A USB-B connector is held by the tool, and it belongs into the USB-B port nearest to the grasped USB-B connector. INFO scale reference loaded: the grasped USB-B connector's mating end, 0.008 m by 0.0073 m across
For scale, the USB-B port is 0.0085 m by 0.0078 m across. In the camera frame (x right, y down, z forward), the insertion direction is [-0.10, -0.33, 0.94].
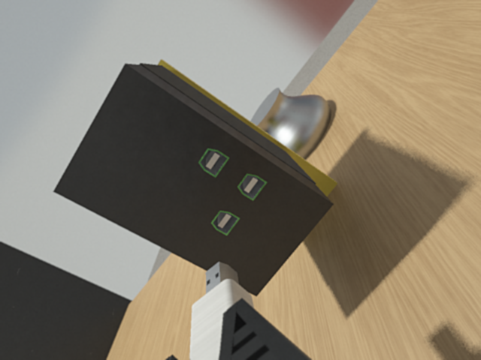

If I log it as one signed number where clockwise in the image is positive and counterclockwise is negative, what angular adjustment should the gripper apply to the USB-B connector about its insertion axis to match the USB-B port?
-14°
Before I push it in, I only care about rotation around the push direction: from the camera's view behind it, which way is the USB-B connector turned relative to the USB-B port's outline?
Clockwise
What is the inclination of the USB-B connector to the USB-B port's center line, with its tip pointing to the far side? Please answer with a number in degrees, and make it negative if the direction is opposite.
-3
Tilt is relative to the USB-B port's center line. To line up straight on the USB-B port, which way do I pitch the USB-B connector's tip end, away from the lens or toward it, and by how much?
Away from the lens, 3°
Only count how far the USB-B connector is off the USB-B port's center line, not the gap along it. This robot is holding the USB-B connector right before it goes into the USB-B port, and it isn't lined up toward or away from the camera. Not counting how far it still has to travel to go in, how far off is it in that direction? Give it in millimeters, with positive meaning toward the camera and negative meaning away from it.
-1.7 mm
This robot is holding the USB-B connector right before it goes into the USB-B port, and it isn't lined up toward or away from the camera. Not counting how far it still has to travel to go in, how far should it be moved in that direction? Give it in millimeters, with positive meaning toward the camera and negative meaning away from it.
+1.7 mm
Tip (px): [220, 273]
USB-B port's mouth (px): [224, 221]
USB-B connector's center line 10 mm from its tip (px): [221, 296]
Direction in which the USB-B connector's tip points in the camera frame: [-0.11, -0.38, 0.92]
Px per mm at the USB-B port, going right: 2.4
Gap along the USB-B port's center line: 31.3 mm
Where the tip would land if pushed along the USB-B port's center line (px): [217, 226]
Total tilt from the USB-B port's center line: 3 deg
